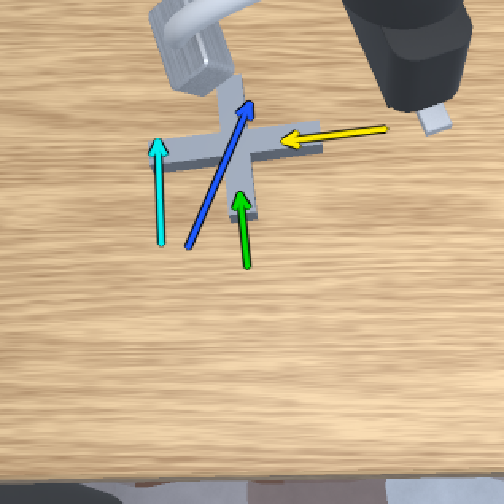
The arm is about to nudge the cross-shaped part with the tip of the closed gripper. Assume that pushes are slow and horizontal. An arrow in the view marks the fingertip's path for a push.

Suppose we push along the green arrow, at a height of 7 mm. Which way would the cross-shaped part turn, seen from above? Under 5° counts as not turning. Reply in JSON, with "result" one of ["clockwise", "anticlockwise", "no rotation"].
{"result": "no rotation"}
